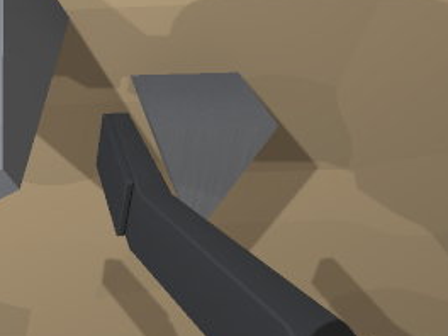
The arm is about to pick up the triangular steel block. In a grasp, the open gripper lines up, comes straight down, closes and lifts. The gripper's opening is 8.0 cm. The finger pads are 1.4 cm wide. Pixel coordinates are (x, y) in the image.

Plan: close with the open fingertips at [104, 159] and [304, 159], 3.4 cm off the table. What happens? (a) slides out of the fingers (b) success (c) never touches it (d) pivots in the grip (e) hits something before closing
b
